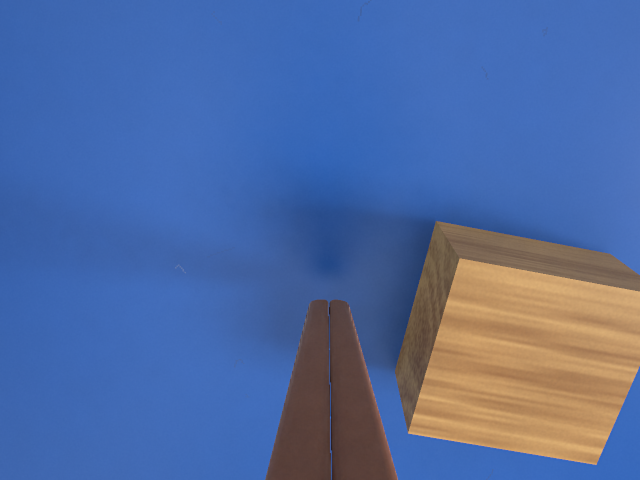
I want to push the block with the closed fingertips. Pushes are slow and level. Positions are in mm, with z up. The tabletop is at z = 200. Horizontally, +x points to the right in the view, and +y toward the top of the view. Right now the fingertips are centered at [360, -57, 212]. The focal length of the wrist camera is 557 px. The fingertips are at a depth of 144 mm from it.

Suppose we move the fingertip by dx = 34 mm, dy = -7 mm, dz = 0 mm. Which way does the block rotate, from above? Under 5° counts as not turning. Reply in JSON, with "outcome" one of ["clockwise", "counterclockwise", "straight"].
{"outcome": "straight"}

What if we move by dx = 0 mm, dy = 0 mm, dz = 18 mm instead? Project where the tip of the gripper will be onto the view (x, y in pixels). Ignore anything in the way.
[329, 340]
